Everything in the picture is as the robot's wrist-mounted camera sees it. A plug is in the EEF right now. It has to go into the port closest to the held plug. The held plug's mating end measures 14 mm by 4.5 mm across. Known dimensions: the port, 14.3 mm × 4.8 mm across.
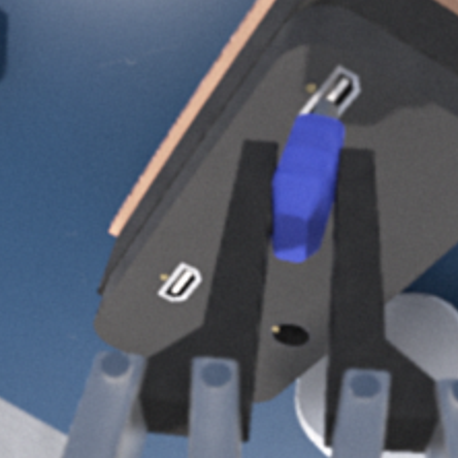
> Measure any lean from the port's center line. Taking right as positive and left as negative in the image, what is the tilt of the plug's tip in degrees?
6°

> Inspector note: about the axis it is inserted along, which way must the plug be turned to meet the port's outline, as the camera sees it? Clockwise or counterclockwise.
clockwise

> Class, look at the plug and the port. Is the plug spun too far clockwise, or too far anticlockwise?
anticlockwise

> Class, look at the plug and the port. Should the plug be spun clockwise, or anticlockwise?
clockwise

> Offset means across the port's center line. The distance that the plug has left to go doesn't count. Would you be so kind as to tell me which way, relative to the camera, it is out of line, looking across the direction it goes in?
Away from the camera
